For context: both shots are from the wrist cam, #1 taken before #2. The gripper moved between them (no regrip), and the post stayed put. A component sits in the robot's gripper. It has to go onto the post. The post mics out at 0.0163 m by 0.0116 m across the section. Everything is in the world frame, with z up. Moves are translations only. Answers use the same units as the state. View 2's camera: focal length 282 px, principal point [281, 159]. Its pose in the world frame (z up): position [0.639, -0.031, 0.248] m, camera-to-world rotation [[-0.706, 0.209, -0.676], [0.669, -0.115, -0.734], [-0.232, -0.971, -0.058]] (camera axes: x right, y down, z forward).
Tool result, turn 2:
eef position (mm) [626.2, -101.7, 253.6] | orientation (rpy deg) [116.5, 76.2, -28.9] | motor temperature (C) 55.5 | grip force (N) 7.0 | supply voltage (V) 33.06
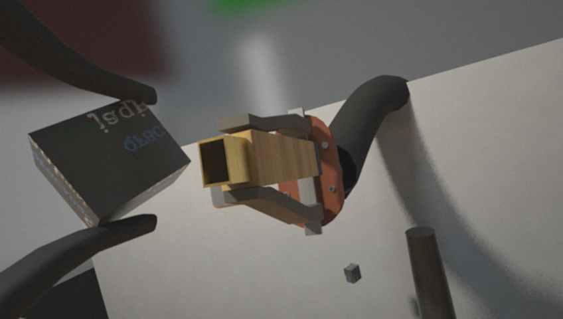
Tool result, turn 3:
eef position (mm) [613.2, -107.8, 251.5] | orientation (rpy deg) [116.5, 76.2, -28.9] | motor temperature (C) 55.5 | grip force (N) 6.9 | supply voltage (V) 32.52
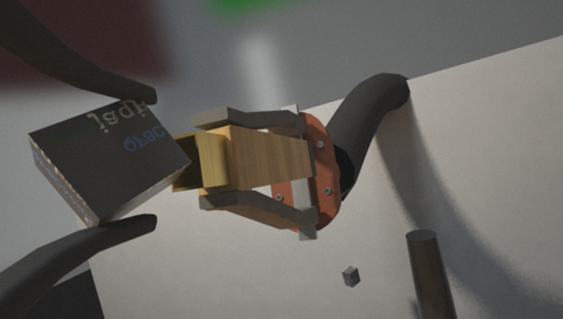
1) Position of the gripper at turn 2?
[626.2, -101.7, 253.6]
